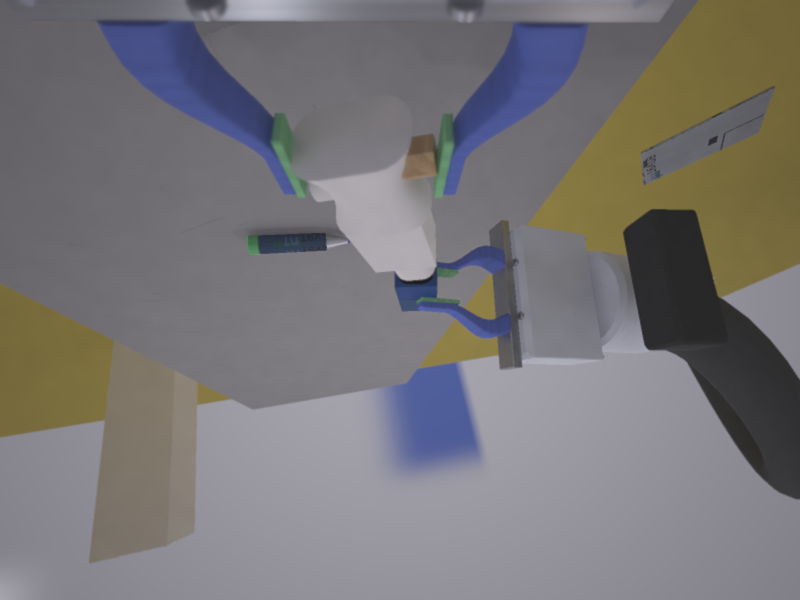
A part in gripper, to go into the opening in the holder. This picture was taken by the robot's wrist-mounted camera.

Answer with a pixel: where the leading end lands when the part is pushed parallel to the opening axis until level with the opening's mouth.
(417,280)
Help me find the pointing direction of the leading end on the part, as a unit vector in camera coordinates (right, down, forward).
[0.23, 0.29, 0.93]
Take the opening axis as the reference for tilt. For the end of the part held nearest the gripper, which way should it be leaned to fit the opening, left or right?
right
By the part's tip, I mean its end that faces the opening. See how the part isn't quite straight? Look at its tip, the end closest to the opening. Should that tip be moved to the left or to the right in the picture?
Left
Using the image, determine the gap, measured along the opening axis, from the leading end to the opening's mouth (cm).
1.8 cm
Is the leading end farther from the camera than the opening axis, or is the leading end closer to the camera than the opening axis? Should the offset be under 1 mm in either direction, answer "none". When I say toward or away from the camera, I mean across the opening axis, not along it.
Closer
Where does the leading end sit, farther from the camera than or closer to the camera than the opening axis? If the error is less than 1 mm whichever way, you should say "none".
Closer
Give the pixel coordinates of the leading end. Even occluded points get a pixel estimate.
(415,268)
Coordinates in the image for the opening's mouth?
(415,272)
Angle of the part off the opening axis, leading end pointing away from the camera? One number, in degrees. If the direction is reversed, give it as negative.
-2
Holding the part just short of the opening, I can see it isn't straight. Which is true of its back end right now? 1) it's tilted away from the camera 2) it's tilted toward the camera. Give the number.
1
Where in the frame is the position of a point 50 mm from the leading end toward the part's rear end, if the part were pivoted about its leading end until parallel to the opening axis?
(409,215)
